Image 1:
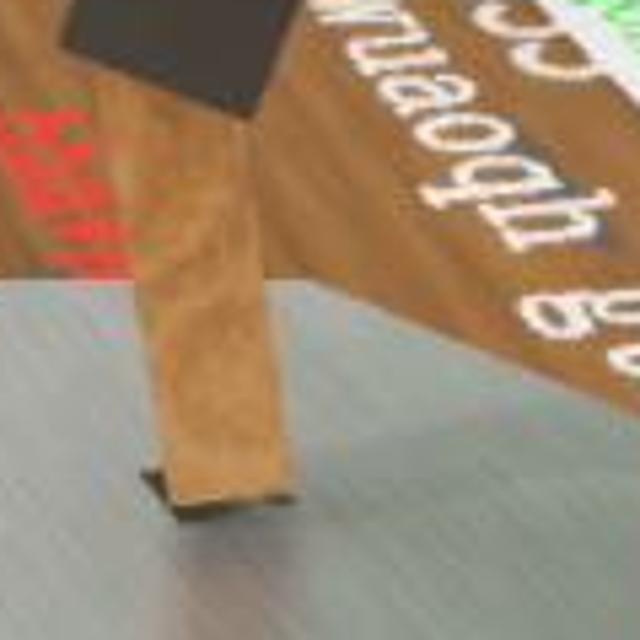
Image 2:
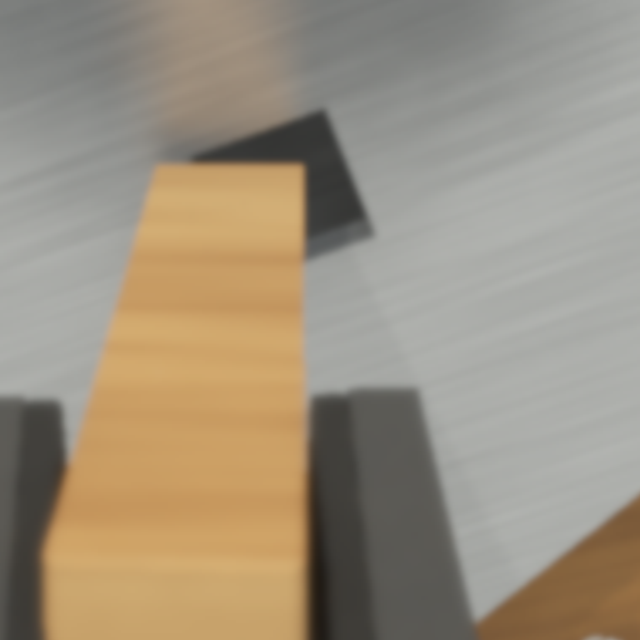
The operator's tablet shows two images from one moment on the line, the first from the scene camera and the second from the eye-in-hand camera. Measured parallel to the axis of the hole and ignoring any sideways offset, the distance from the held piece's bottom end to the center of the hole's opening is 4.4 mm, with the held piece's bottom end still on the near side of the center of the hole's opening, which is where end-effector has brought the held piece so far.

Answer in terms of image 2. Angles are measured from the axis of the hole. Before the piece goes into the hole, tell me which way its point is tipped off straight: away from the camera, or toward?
Away

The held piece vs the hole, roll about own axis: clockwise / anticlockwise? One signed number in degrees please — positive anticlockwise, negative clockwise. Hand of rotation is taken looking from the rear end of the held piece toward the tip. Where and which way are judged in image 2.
-21

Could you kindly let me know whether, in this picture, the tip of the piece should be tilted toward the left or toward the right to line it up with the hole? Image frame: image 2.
The tip should be tilted toward the left.

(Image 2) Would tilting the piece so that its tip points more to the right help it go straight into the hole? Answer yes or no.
no

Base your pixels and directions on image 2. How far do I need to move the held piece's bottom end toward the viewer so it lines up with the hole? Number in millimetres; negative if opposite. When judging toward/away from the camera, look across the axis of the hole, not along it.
1.3
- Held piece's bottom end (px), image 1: [230, 472]
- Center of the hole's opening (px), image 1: [217, 487]
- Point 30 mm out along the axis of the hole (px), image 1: [210, 243]
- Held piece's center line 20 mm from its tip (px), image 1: [204, 314]
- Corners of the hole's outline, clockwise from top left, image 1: [136, 472], [253, 451], [299, 503], [180, 525]
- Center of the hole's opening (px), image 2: [280, 198]
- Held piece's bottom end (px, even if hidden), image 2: [230, 233]
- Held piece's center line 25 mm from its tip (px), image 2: [217, 335]
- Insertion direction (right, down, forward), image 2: [0.01, -0.27, 0.96]
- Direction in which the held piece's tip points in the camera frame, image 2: [0.06, -0.15, 0.99]
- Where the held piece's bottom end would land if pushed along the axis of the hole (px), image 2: [229, 213]
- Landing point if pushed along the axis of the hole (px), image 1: [231, 507]
